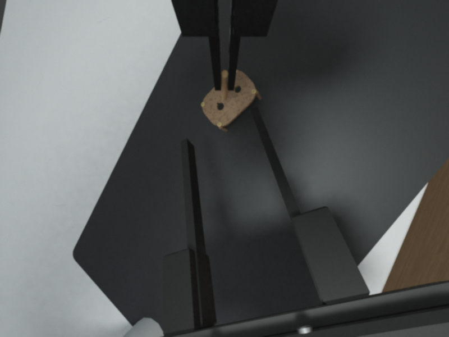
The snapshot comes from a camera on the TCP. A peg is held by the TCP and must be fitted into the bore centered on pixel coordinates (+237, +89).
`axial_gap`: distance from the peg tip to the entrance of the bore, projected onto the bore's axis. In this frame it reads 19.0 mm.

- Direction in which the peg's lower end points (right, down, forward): [0.00, 0.00, 1.00]

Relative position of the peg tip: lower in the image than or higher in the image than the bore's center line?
Lower

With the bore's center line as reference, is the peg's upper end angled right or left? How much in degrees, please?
Right, 20°

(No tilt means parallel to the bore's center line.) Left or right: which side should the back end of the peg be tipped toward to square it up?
Left
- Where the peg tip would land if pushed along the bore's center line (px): (230, 103)
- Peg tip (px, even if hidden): (224, 97)
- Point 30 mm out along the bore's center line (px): (228, 77)
